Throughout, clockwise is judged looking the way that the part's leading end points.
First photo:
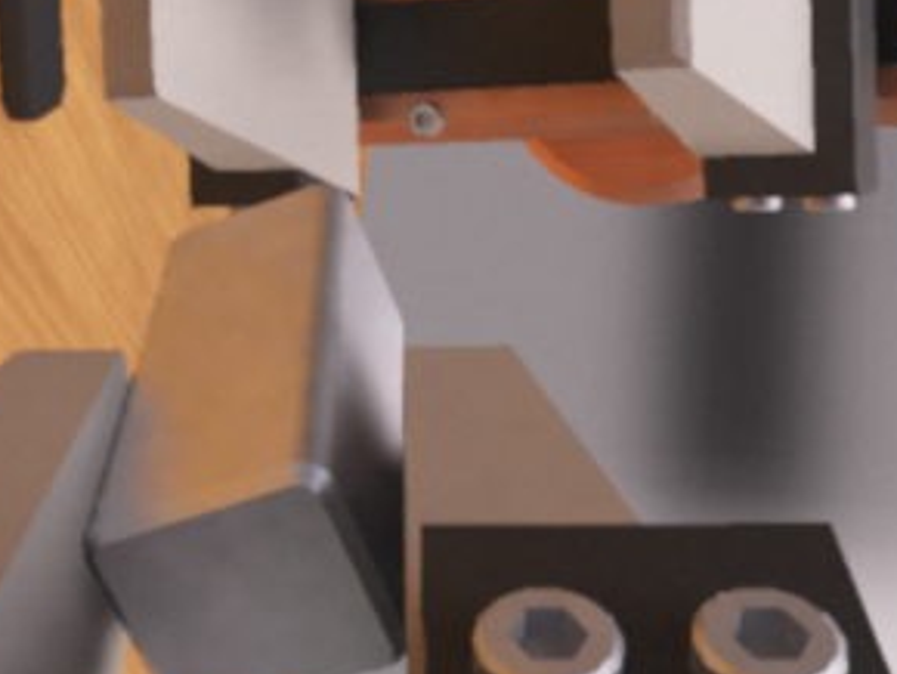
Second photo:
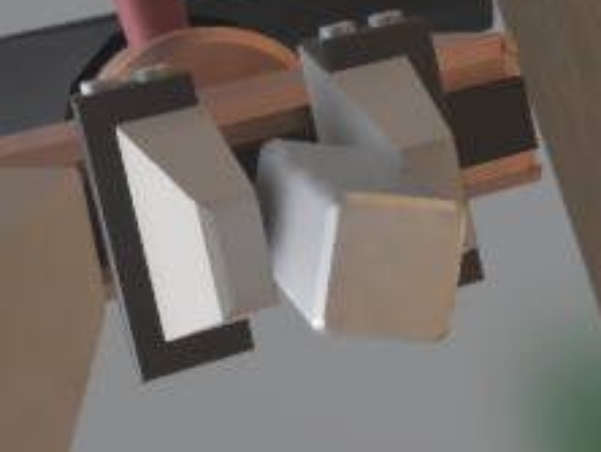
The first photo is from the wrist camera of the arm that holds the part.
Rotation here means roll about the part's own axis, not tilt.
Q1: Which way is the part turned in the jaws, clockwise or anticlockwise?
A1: anticlockwise
